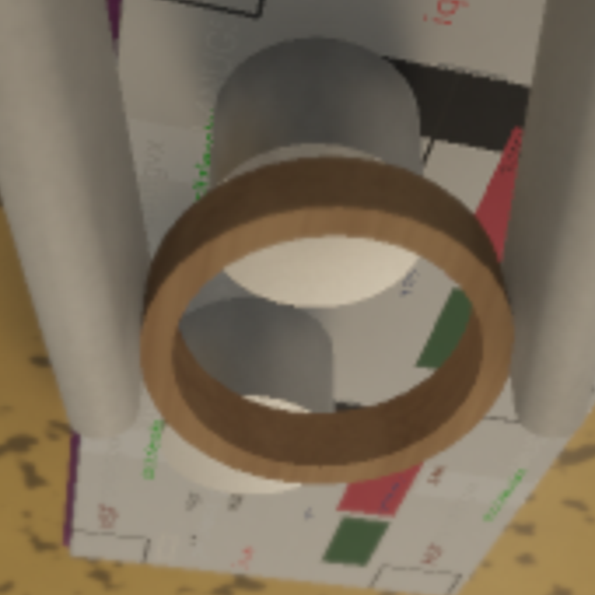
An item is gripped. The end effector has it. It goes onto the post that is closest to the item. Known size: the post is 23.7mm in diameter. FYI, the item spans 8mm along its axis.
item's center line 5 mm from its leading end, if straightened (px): x=324, y=347
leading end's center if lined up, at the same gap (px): x=315, y=309
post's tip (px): x=315, y=232
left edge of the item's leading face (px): x=146, y=313
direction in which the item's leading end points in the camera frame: [-0.05, -0.75, 0.65]
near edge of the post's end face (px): x=315, y=143
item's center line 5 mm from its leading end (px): x=326, y=342
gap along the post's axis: 11.0 mm
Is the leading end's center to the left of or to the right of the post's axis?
right
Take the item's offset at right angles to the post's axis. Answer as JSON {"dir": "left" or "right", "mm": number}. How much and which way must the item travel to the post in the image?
{"dir": "left", "mm": 1.0}
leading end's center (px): x=324, y=309
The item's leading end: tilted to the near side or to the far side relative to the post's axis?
far side
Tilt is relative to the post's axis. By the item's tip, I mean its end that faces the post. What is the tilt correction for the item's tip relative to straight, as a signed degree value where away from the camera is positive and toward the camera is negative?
-8°
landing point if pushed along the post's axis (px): x=324, y=231
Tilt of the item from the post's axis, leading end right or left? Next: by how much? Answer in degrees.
2° left
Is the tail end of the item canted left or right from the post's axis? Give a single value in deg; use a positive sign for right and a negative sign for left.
+2
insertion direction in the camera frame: [0.00, -0.84, 0.55]
